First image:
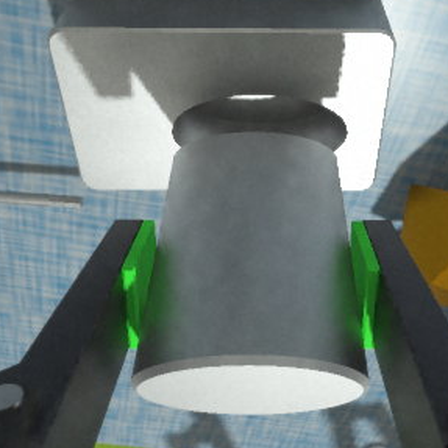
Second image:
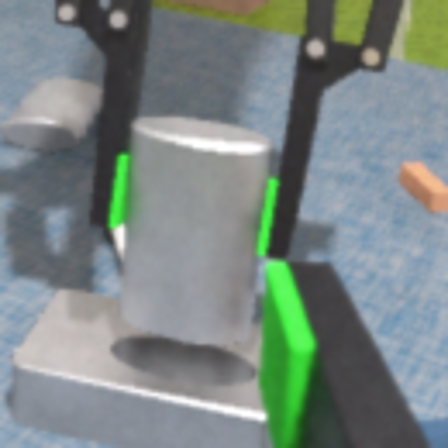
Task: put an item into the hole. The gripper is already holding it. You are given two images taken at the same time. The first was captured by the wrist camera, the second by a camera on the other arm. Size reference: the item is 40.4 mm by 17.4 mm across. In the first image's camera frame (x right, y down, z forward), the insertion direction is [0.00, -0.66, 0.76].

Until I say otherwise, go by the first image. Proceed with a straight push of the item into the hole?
Yes. It's lined up and straight, so slide it straight in.
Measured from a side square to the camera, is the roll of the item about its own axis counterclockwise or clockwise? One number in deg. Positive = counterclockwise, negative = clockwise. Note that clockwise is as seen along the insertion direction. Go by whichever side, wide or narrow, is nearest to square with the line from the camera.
1.4
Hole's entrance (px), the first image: [259, 133]
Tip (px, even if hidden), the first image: [255, 158]
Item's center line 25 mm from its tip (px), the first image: [253, 228]
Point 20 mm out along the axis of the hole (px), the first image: [259, 181]
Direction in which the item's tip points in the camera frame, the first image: [0.00, -0.66, 0.75]
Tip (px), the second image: [183, 328]
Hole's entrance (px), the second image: [183, 360]
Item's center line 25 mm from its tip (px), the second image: [190, 256]
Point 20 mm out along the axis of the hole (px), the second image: [188, 305]
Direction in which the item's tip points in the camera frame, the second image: [-0.06, 0.88, 0.47]
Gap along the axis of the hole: 1.14 cm
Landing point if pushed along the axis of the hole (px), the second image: [180, 358]
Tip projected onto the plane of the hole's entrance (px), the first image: [256, 132]
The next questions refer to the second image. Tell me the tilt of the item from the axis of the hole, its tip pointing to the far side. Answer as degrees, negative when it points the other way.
0.2
